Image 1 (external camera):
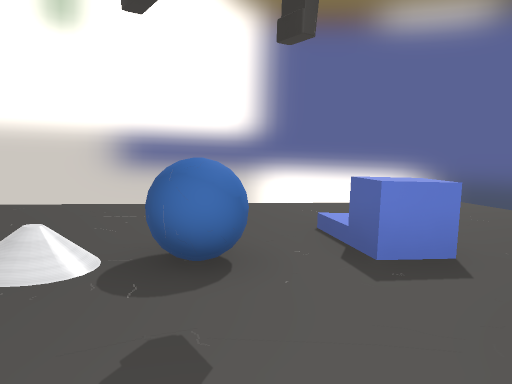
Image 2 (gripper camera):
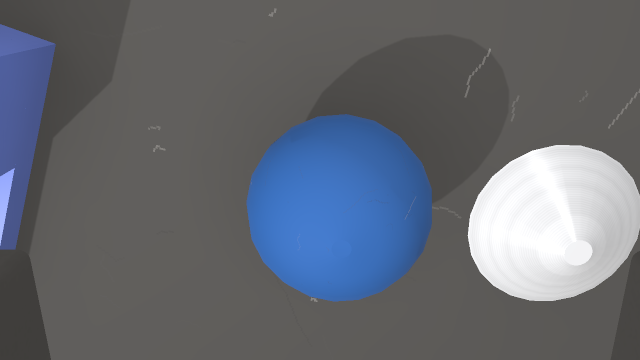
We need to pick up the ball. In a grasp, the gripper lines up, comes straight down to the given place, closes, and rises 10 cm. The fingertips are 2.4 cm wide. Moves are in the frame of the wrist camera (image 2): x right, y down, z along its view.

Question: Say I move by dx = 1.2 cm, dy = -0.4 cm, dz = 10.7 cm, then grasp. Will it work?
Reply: Yes.

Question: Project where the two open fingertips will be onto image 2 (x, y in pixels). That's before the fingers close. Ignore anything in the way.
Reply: [236, 231] and [481, 231]

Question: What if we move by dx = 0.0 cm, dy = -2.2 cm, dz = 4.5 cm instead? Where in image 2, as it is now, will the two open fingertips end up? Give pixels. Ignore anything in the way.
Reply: [143, 179] and [508, 179]
